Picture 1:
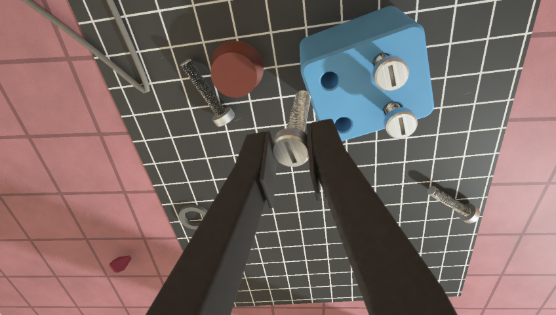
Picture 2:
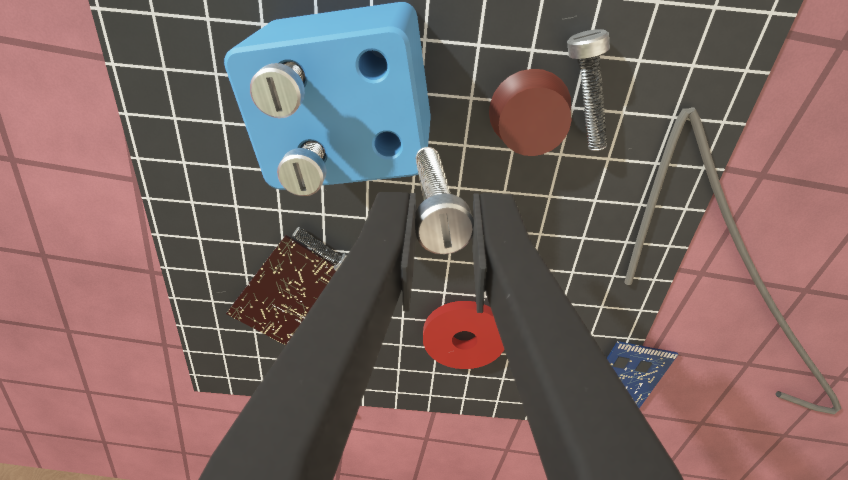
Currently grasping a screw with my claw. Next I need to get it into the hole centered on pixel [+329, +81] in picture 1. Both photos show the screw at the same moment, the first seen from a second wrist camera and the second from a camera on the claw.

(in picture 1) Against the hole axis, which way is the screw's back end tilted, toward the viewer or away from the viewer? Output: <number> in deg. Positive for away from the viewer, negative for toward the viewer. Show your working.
Tip at (303, 97)
30 mm back along its center line: (295, 129)
If it were straight, that would be at (304, 126)
The difference has a component of 2.0 px away from the viewer
At about 2.07 px/mm, that's 2.0 / 2.07 = 1.0 mm
Its back end leans asin(1.0 / 30) = 2° that way, so its tip points toward the viewer
So: 2
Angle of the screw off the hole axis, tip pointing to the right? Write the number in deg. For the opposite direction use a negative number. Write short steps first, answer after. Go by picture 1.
Tip at (303, 97)
30 mm back along its center line: (295, 129)
If it were straight, that would be at (304, 126)
The difference has a component of 9.5 px to the left
At about 2.35 px/mm, that's 9.5 / 2.35 = 4.0 mm
Its back end leans asin(4.0 / 30) = 8° that way, so its tip points to the right
So: 8
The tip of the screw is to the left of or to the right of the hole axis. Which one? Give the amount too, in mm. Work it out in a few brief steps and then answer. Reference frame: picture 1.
Tip at (303, 97), hole at (329, 81)
Gap along the axis ≈ 11.5 mm
Pushed straight in, it lands at (302, 88)
Its miss has a component of 27.8 px to the left
Scale that way ≈ 1.93 px/mm
Offset = 27.8 / 1.93 = 14.4 mm
So: 14.4 mm left
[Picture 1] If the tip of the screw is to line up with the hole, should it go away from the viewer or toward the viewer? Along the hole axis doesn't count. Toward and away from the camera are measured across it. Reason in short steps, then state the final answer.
Picture 1: tip at (303, 97), hole at (329, 81)
Picture 2: tip at (427, 157), hole at (387, 145)
Let g be the gap along the axis, d the offset away from picture 1's camera, and s the offset to the right in picture 1
s ≈ -14.4 mm
In picture 1 it looks 4.1 mm out along the axis: 0.37 g + 0.92 d + 0.1 s = 4.1
In picture 2 it looks 0.5 mm out along the axis: 0.41 g - 0.89 d + 0.21 s = 0.5
Solving: g = 11.6 mm, d = 1.4 mm
So: toward
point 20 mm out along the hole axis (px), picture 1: (333, 96)
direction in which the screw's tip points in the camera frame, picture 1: [0.17, -0.60, 0.78]
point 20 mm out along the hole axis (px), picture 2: (381, 170)
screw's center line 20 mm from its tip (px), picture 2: (434, 184)
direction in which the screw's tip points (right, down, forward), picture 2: [-0.09, -0.54, 0.84]
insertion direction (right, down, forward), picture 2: [0.04, -0.56, 0.83]
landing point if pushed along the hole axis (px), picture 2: (428, 143)
